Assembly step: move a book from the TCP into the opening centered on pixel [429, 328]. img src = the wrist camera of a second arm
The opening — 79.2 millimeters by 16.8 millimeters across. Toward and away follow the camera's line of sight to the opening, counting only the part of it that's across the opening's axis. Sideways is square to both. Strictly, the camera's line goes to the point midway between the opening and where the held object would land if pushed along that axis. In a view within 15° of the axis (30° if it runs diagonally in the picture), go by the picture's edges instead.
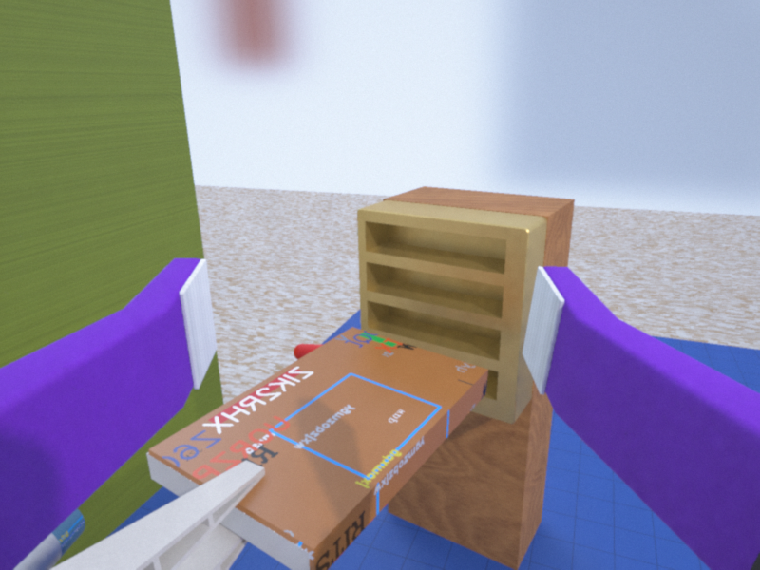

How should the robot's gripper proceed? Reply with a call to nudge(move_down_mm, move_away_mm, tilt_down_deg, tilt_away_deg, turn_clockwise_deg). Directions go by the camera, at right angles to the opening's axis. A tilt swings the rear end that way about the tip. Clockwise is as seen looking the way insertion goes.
nudge(-7.2, 3.5, 0, -1, -2)
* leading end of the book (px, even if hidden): x=415, y=357
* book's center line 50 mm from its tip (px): x=354, y=406
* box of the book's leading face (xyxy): [354, 328, 487, 390]
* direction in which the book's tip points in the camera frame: [0.56, -0.30, 0.77]
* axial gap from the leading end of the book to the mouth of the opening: 28 mm
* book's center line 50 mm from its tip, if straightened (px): x=356, y=405
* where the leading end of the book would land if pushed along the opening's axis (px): x=441, y=336
